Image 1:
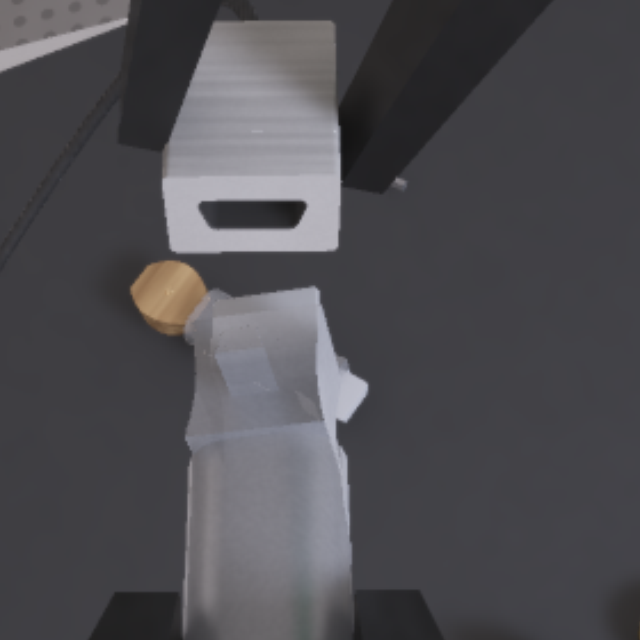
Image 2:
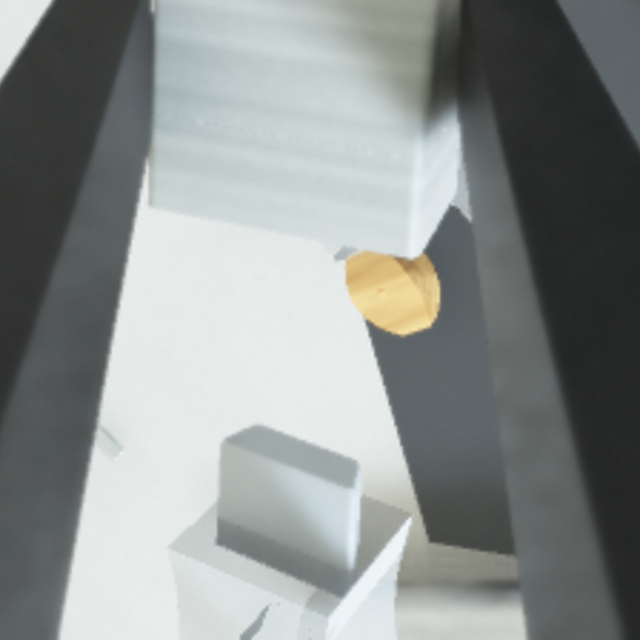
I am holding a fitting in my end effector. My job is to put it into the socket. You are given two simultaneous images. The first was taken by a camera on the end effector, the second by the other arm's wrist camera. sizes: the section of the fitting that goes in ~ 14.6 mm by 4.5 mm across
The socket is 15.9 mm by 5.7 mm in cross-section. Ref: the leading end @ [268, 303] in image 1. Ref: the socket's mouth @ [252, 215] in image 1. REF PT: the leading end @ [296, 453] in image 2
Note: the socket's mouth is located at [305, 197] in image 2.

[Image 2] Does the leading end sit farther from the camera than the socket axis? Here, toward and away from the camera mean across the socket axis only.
No

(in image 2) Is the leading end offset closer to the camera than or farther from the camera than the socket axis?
Closer

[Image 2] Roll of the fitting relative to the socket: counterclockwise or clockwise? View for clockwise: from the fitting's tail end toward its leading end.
Counterclockwise
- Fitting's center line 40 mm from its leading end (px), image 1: [268, 565]
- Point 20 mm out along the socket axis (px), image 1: [251, 319]
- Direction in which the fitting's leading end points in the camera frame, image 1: [0.00, -0.86, 0.50]
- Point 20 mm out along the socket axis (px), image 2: [295, 386]
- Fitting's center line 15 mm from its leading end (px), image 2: [289, 592]
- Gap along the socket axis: 22.5 mm
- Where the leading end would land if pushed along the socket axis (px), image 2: [307, 230]
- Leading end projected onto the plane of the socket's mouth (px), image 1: [268, 183]
